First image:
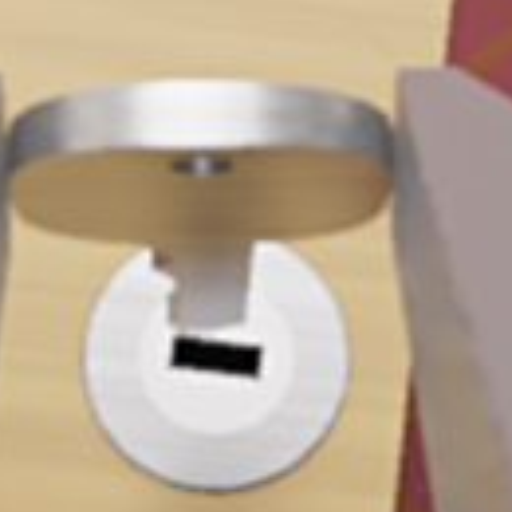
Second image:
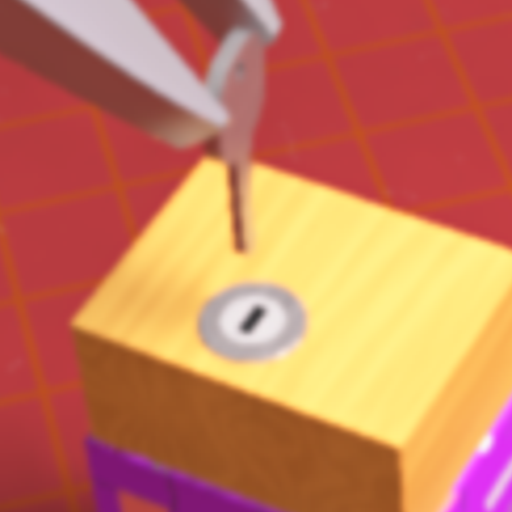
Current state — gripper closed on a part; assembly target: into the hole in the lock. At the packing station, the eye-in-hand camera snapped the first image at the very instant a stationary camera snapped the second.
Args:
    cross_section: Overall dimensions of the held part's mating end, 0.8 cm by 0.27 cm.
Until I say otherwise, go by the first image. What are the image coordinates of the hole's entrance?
(216, 357)
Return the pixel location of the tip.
(197, 316)
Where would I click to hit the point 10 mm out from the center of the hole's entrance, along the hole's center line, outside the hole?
(216, 336)
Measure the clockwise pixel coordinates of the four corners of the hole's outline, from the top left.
(171, 331), (266, 344), (261, 382), (165, 369)
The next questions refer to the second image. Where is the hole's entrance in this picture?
(252, 319)
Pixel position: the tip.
(247, 250)
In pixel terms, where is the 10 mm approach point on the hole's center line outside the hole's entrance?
(249, 287)
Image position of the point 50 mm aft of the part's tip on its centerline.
(231, 71)
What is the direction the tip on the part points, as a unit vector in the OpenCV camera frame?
[0.02, 0.63, 0.78]
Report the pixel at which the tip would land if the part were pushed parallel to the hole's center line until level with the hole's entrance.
(254, 314)
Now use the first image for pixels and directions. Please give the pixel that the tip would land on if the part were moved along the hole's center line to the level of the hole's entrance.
(199, 358)
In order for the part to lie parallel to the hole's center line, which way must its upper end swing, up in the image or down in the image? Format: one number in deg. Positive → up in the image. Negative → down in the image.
-1.2
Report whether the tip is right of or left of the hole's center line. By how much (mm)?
left, 1.5 mm
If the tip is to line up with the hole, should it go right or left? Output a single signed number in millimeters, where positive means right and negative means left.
1.5
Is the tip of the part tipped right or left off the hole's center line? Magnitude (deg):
left, 0.7°
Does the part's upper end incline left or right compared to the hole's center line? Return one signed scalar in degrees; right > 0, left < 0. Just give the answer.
0.7
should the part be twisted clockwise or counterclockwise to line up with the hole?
clockwise
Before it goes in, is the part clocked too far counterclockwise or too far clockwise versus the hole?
counterclockwise
